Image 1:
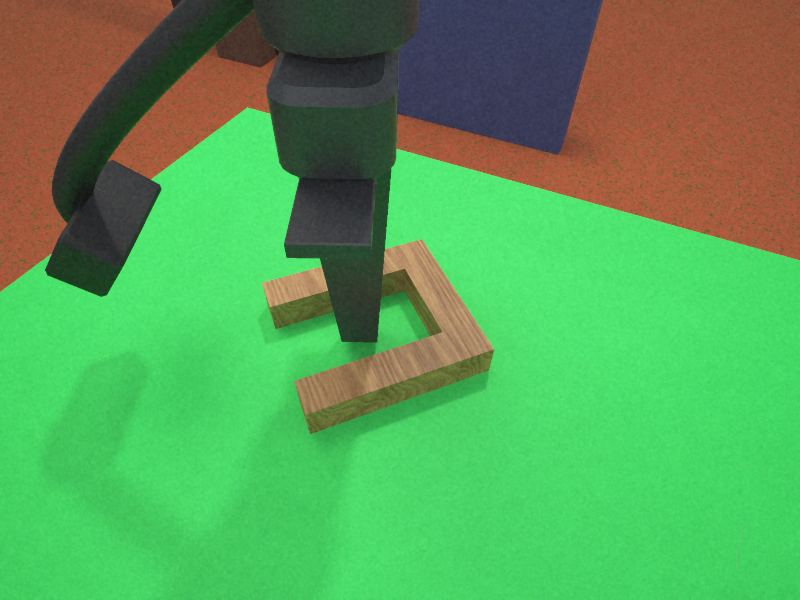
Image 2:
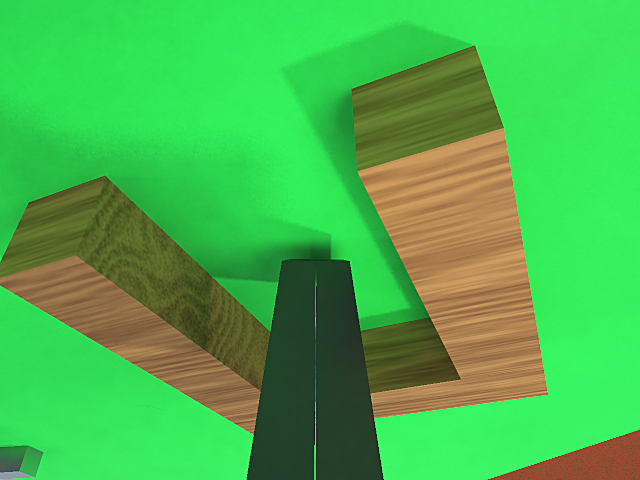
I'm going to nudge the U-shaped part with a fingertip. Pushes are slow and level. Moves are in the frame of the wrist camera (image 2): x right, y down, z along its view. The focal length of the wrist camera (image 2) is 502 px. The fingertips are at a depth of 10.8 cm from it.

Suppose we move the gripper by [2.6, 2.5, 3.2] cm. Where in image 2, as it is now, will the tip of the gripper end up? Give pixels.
[408, 358]

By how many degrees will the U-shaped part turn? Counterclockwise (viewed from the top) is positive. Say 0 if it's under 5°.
0

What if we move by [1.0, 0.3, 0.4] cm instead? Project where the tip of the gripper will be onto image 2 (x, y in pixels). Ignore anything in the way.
[359, 292]

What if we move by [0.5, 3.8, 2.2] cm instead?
[334, 418]

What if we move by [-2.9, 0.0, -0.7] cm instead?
[170, 281]

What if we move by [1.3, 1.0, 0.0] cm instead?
[373, 327]
